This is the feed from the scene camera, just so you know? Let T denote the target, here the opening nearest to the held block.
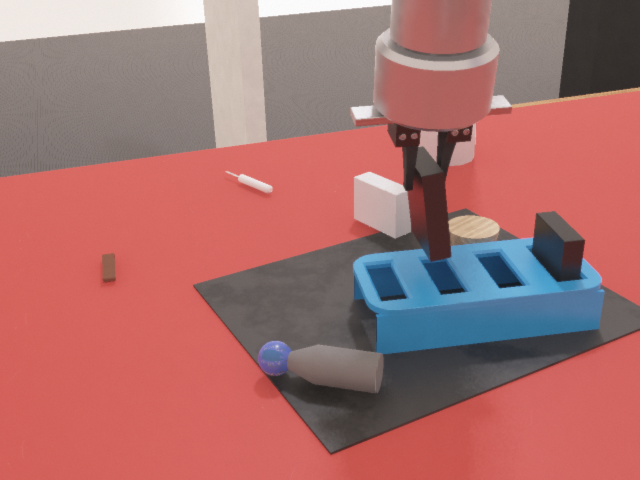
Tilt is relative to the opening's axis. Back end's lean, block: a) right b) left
b
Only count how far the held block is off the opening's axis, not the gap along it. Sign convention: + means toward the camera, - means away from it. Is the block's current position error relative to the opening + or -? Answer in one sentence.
The error is -.
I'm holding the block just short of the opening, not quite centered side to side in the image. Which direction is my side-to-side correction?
Rightward.
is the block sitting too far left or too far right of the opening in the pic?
too far left
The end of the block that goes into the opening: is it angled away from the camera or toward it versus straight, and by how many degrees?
Away from the camera, 3°
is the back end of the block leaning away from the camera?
no
